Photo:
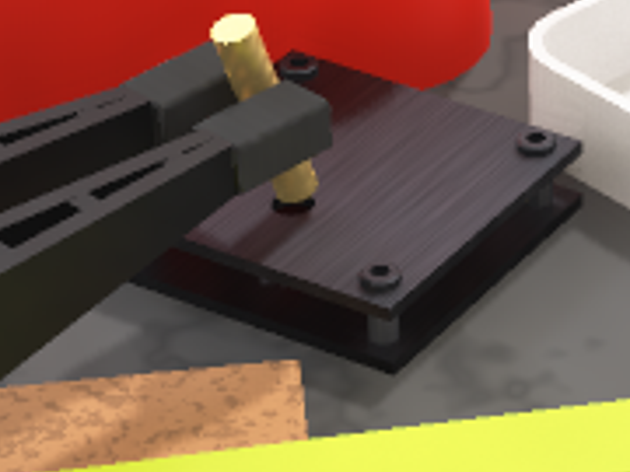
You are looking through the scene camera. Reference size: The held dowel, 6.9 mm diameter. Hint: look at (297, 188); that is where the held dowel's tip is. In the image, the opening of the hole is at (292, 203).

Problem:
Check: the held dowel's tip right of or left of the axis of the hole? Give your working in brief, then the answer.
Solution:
Tip at (297, 188), hole at (292, 203)
Gap along the axis ≈ 3.7 mm
Pushed straight in, it lands at (298, 207)
Its miss has a component of 5.4 px right
Scale that way ≈ 6.28 px/mm
Offset = 5.4 / 6.28 = 0.9 mm
So: Right

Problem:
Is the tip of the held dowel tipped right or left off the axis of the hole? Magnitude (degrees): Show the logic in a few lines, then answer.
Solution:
Tip at (297, 188)
30 mm back along its center line: (241, 49)
If it were straight, that would be at (284, 28)
The difference has a component of 44.2 px left
At about 6.53 px/mm, that's 44.2 / 6.53 = 6.8 mm
Its rear end leans asin(6.8 / 30) = 13° that way, so its tip points right
So: Right, 13°

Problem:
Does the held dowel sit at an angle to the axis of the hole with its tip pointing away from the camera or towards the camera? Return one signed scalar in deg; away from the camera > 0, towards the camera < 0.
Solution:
7
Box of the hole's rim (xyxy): [270, 191, 315, 215]
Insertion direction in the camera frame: [-0.04, 0.83, 0.55]
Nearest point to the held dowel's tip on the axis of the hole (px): (291, 184)
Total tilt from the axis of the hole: 15°
